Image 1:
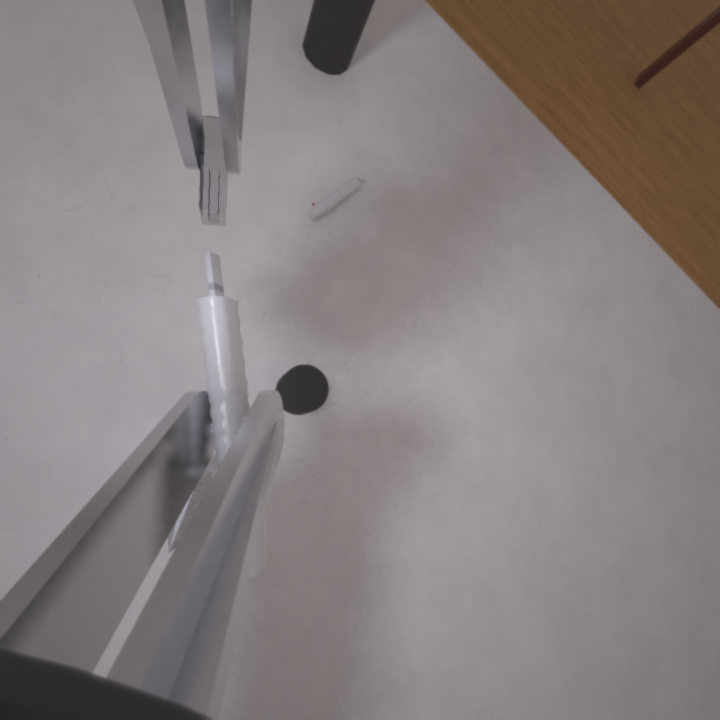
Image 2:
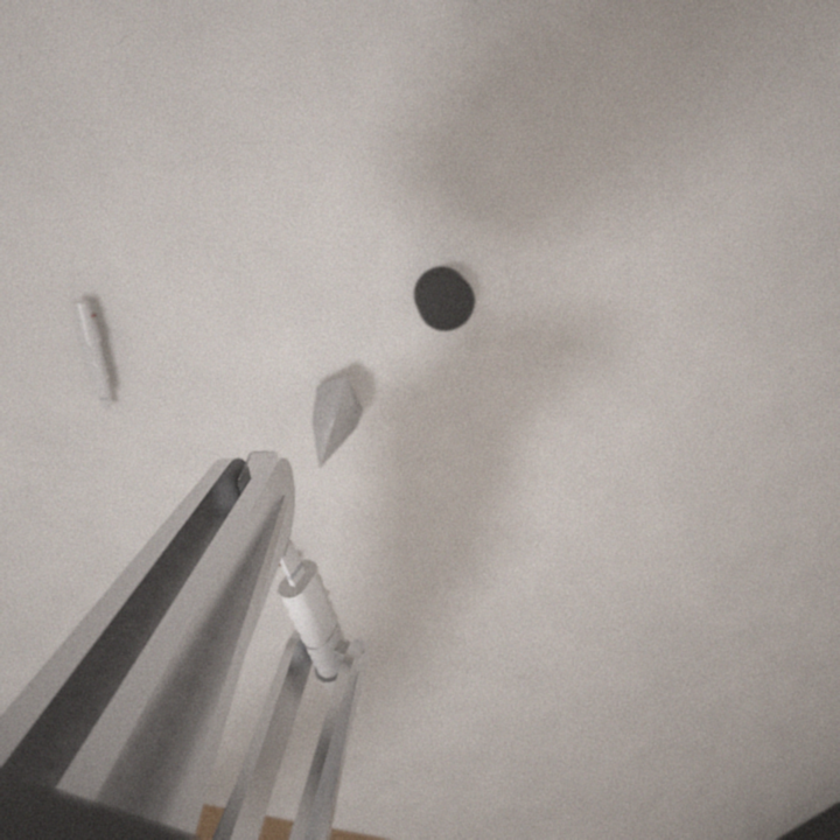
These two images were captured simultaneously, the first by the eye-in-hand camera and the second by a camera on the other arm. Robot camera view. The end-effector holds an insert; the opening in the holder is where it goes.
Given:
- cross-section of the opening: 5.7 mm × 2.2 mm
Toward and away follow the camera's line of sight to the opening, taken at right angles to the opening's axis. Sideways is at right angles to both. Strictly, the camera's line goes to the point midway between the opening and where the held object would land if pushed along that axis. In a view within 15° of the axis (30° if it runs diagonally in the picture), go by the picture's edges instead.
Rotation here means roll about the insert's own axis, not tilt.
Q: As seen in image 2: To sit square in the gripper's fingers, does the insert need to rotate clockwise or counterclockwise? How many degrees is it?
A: Counterclockwise, 7 degrees
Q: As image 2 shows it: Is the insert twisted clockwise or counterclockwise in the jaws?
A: Clockwise
